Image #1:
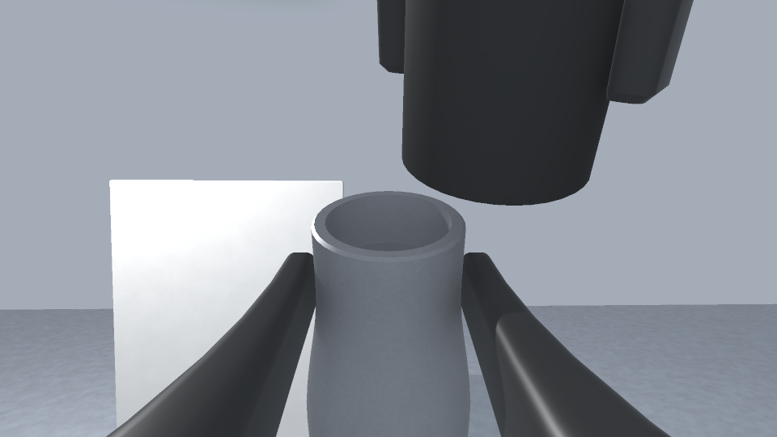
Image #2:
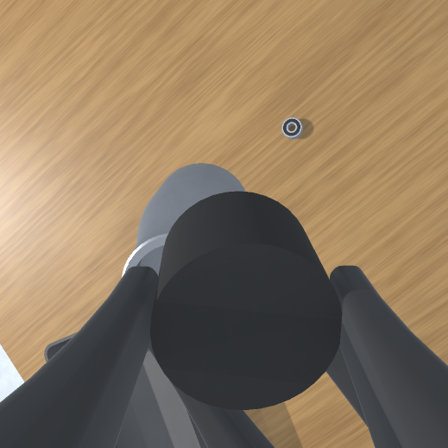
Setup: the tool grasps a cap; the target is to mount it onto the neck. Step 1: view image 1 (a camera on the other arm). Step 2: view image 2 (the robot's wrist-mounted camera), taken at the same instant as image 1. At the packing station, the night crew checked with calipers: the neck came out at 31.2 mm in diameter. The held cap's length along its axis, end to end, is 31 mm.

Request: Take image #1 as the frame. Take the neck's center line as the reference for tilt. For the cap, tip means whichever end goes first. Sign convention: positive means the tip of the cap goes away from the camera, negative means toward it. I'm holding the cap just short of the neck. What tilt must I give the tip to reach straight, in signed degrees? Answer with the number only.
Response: -6
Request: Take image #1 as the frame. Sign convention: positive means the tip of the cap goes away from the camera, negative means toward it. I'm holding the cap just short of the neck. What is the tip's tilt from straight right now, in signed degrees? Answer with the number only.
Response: 6
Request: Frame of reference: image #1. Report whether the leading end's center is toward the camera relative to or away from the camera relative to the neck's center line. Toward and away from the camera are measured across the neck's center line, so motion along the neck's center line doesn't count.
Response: Away
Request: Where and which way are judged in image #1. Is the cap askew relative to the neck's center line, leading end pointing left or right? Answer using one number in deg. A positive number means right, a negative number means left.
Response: -1
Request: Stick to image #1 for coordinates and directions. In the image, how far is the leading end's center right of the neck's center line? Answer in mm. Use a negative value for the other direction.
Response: 19.9
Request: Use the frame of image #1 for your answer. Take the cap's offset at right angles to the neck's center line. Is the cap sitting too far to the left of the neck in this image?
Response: No
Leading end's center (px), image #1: [493, 159]
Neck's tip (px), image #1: [388, 219]
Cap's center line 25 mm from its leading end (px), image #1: [512, 19]
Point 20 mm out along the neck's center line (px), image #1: [388, 122]
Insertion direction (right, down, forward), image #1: [0.00, 0.90, 0.44]
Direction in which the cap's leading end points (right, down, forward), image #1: [-0.01, 0.84, 0.54]
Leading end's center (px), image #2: [236, 261]
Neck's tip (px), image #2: [178, 288]
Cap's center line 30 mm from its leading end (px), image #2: [247, 330]
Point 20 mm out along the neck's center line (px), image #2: [168, 323]
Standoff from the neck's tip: 12.8 mm
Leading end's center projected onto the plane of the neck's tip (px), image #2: [237, 244]
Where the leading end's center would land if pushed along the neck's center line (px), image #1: [487, 219]
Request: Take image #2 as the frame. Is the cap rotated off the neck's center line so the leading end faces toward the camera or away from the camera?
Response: Toward
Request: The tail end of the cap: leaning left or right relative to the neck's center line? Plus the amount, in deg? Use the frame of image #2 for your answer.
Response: Right, 5°
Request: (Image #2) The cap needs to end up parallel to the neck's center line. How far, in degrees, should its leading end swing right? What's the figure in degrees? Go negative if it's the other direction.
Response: 5
